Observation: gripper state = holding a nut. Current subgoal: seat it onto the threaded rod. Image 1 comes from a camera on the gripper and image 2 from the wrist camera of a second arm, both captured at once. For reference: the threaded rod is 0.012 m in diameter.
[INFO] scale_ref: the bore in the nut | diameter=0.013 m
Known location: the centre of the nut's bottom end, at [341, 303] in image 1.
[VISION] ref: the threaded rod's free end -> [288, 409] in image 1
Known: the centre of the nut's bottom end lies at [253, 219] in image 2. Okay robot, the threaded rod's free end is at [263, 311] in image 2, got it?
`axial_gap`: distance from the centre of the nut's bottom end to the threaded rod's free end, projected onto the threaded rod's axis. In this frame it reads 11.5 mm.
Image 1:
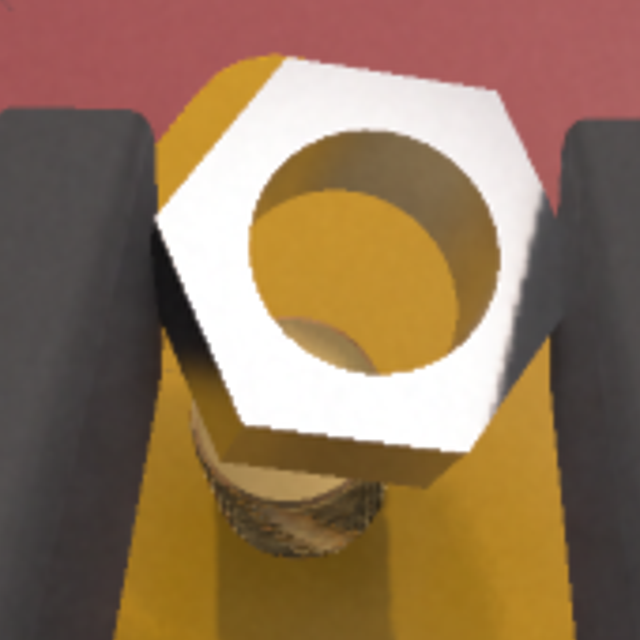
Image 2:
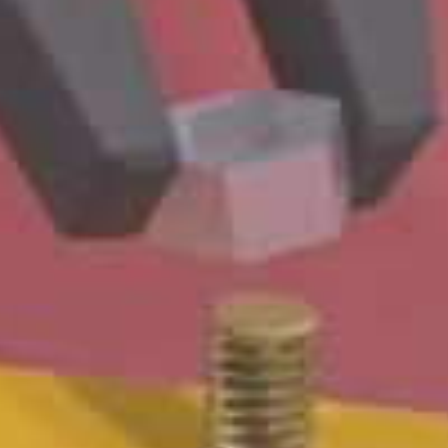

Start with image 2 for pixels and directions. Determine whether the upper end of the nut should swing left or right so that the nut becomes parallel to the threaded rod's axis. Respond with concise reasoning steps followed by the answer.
Bottom at [253, 219]
10 mm back along its center line: [240, 128]
If it were straight, that would be at [256, 124]
The difference has a component of 15.9 px left
At about 9.83 px/mm, that's 15.9 / 9.83 = 1.6 mm
Its upper end leans asin(1.6 / 10) = 9° that way, so its bottom points right
Answer: Right
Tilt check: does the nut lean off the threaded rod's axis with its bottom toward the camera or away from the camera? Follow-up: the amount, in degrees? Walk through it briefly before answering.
If it were straight, the nut would be seen about 71° from end-on
It's seen about 66° from end-on
Its upper end leans 71 - 66 = 5° toward the camera, so its bottom points away from the camera
Answer: 5° away
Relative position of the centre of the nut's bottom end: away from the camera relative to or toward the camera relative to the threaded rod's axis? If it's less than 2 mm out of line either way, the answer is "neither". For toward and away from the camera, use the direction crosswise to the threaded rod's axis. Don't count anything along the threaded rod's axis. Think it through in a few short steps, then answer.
Image 2: bottom at [253, 219], threaded rod at [263, 311]
Image 1: bottom at [341, 303], threaded rod at [288, 409]
Let g be the gap along the axis, d the offset away from image 2's camera, and s the offset to the right in image 2
s ≈ -1.3 mm
In image 2 it looks 9.1 mm out along the axis: 0.94 g + 0.35 d = 9.1
In image 1 it looks 5.2 mm out along the axis: 0.22 g - 0.76 d + 0.61 s = 5.2
Solving: g = 11.4 mm, d = -4.6 mm
Answer: Toward
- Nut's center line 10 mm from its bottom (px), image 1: [374, 251]
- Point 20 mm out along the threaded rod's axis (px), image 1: [273, 322]
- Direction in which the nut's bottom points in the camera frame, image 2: [0.15, 0.97, 0.21]
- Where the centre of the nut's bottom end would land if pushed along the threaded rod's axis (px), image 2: [250, 326]
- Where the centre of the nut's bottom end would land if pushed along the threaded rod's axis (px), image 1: [344, 354]
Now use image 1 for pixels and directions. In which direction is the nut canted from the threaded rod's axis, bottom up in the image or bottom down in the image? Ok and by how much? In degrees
0°
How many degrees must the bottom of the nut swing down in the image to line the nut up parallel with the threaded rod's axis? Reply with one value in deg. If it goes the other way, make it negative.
0
